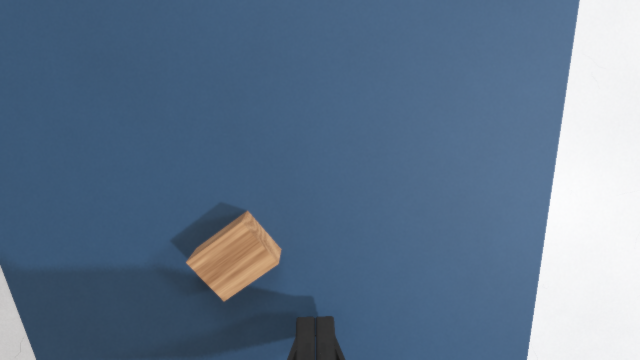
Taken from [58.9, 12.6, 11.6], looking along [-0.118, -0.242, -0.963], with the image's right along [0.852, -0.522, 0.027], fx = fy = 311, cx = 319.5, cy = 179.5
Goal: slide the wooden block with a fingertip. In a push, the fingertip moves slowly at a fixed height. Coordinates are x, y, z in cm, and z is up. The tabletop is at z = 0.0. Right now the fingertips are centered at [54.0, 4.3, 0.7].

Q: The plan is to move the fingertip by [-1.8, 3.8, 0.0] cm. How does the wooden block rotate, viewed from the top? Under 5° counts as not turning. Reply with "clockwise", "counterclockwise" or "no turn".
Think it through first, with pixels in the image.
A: The push goes from [315, 331] to [227, 285].
In the image, it goes mostly left.
The center of mass is at [235, 255].
The push's line passes below the center of mass.
Pushing left, below the center of mass, turns it clockwise.
Answer: clockwise

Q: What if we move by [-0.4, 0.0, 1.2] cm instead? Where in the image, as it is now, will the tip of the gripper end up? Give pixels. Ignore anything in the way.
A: [306, 358]
